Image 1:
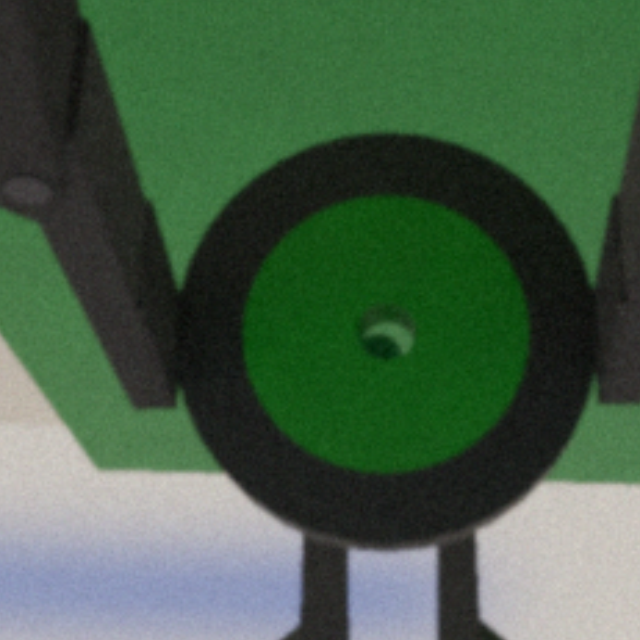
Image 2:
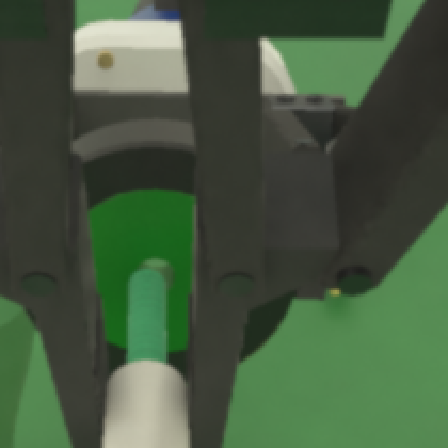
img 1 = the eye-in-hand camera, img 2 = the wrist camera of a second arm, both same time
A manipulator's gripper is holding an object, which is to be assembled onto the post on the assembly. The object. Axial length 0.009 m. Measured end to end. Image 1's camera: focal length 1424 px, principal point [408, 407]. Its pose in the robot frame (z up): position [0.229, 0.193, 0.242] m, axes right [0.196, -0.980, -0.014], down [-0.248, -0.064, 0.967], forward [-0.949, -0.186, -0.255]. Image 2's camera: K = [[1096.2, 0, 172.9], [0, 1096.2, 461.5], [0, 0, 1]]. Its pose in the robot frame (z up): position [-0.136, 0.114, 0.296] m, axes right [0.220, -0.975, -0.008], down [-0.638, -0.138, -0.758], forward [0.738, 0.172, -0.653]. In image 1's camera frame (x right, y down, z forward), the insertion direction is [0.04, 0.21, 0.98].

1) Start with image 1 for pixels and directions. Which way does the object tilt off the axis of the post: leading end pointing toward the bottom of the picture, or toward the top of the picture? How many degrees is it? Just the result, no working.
down, 1°
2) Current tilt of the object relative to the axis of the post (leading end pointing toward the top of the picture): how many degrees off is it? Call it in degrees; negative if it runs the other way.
-1
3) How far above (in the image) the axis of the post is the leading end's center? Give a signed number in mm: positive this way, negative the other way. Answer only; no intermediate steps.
0.2
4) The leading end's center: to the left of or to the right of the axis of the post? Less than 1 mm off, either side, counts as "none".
right
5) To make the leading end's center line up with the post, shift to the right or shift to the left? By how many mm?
left, 1.5 mm
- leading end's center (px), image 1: [387, 350]
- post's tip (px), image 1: [377, 354]
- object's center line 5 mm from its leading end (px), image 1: [386, 340]
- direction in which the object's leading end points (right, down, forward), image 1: [0.01, 0.22, 0.97]
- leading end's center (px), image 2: [155, 276]
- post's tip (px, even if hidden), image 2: [147, 280]
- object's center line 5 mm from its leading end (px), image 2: [155, 262]
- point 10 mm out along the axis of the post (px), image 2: [147, 251]
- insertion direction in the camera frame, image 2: [0.01, 0.69, -0.73]
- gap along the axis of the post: 1.6 mm
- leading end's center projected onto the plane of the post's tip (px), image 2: [155, 281]
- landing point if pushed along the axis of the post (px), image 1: [388, 352]
